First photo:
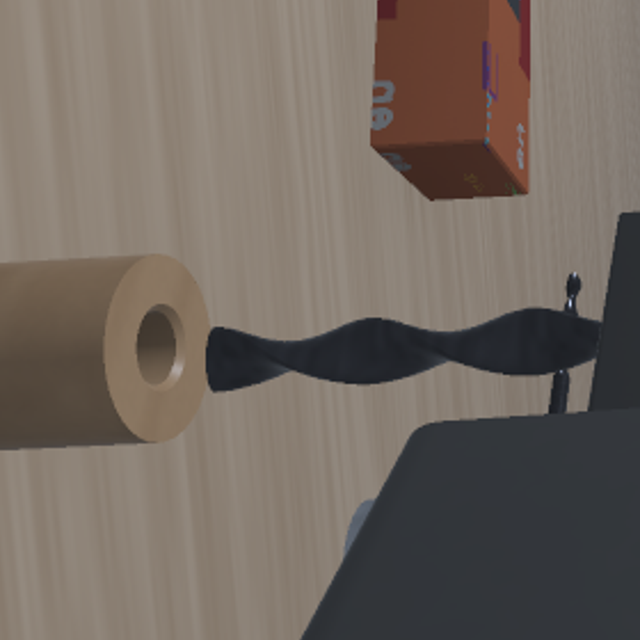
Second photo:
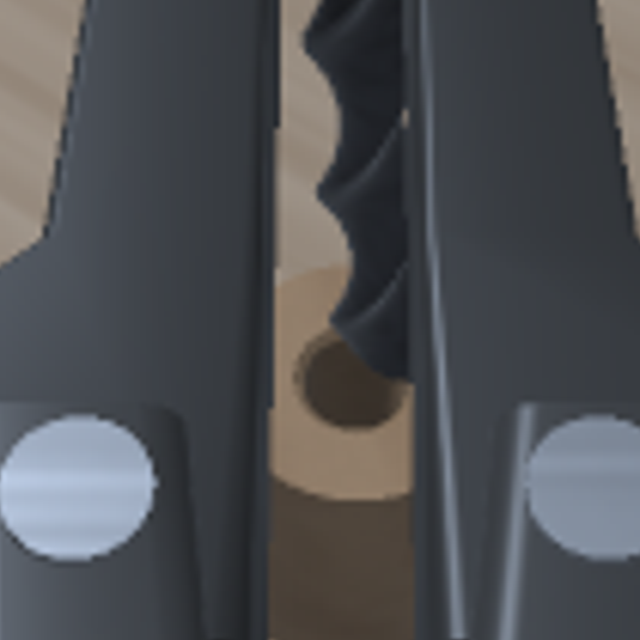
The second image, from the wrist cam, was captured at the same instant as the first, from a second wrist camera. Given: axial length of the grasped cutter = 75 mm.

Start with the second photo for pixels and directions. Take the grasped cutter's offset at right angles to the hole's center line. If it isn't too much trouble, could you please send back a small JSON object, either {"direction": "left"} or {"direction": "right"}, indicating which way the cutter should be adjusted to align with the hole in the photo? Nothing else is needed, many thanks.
{"direction": "left"}

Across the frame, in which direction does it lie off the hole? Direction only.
right

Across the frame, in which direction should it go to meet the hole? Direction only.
left

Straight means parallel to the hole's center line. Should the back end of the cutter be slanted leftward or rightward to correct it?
It should be slanted rightward.

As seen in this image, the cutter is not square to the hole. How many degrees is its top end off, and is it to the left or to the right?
4 degrees, to the left

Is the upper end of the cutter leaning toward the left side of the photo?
Yes

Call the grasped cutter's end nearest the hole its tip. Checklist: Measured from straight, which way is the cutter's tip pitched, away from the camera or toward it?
The tip is pitched 4° away from the camera.

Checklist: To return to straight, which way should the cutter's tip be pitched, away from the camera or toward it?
The tip should be pitched 4° toward the camera.
